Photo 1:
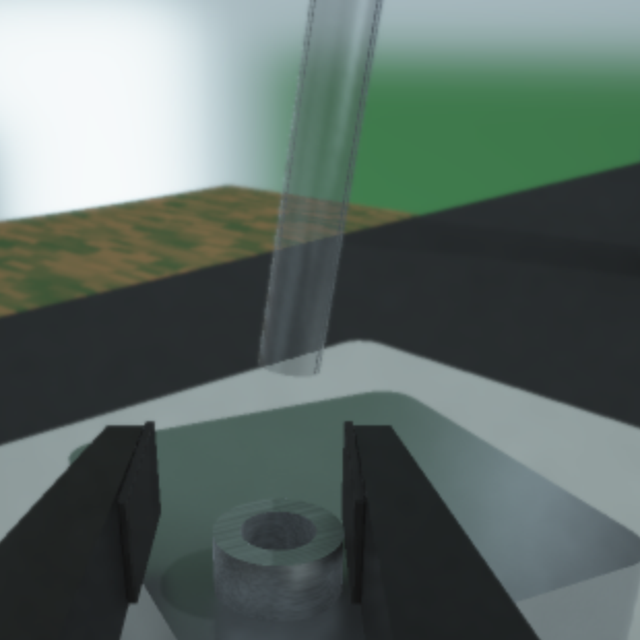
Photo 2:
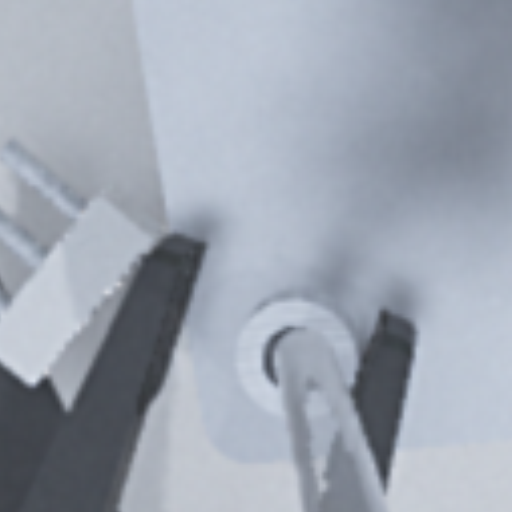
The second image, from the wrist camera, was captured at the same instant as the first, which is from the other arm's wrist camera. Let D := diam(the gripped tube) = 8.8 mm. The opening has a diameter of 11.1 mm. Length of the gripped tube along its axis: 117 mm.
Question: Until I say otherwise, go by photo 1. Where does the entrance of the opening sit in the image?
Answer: (278, 530)
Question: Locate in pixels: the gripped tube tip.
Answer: (289, 366)
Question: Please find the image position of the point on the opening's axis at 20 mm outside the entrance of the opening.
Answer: (279, 402)
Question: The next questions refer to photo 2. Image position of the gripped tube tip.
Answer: (305, 358)
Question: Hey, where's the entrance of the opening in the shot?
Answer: (296, 360)
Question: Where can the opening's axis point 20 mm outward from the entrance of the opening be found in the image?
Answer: (283, 394)
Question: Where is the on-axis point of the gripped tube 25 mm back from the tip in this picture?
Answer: (316, 403)
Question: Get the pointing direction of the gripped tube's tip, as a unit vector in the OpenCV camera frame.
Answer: [-0.15, -0.37, 0.92]
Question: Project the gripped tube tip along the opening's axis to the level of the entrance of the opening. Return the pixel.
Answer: (318, 322)
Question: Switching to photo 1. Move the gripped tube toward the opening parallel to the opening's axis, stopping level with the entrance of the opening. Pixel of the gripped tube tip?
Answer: (287, 506)
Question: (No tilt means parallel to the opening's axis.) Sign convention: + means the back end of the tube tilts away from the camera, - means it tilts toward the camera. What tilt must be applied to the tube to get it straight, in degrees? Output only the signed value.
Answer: -4
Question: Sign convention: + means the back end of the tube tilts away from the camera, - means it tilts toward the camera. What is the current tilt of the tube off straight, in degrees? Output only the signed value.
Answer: +4
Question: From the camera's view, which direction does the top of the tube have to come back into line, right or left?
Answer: Left
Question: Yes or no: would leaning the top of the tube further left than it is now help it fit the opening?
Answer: yes
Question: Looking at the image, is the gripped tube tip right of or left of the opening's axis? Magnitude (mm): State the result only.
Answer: 1.3 mm right
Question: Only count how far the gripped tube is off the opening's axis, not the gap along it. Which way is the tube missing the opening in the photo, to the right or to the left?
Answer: It's missing it to the right.
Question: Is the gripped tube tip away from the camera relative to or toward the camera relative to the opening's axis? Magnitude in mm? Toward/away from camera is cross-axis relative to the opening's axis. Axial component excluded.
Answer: 7.0 mm away
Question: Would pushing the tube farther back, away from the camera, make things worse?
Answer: Yes
